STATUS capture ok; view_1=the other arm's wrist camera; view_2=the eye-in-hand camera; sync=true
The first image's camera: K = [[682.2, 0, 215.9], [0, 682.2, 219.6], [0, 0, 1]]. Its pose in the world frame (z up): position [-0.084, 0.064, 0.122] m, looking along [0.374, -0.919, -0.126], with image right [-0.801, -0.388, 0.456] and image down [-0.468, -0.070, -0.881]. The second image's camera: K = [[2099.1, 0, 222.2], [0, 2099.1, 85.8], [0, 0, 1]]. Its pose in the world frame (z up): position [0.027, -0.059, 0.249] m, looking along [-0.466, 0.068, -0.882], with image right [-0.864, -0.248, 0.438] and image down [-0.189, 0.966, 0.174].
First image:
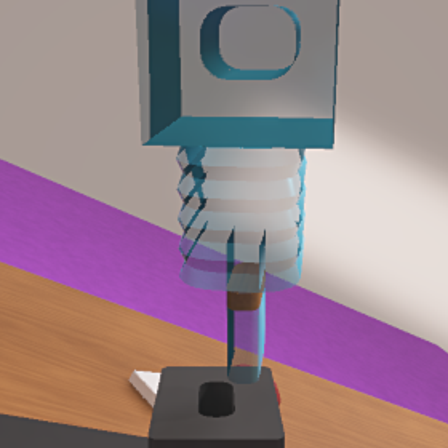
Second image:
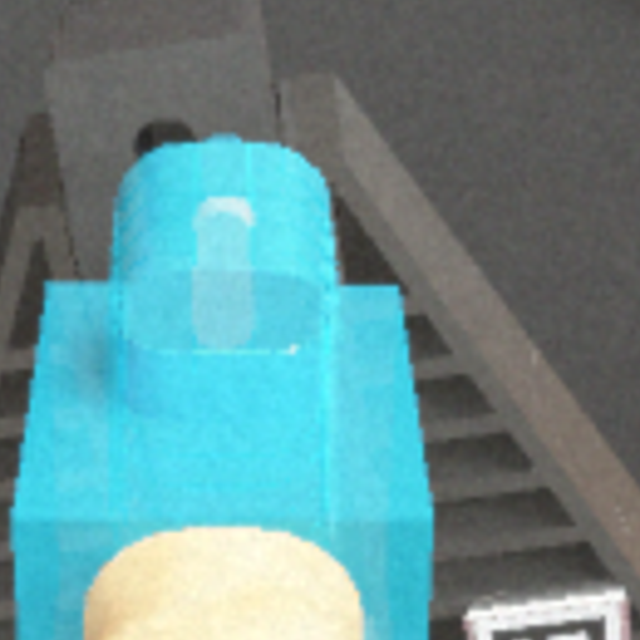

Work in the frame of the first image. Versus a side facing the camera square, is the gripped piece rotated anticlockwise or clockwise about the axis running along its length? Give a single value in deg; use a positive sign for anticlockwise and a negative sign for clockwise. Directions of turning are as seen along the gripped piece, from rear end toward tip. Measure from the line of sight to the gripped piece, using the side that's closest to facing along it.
-6
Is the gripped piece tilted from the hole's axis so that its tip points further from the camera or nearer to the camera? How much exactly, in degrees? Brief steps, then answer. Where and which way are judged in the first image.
If it were straight, the gripped piece would be seen about 69° from end-on
It's seen about 61° from end-on
Its rear end leans 69 - 61 = 8° nearer to the camera, so its tip points further from the camera
Answer: Further, 8°
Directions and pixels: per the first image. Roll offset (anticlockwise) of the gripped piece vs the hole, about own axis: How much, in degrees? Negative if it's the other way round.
-9
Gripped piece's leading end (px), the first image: (246, 364)
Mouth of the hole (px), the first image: (216, 398)
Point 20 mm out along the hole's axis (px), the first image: (216, 273)
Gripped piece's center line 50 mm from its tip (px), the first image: (247, 31)
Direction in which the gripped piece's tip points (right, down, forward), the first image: [0.01, 0.96, 0.29]
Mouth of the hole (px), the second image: (172, 190)
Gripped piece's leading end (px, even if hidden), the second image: (223, 196)
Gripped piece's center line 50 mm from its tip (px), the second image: (222, 555)
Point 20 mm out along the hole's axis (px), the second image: (164, 274)
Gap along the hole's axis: 5.3 mm
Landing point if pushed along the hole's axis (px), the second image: (223, 176)
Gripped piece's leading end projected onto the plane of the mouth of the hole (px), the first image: (246, 396)
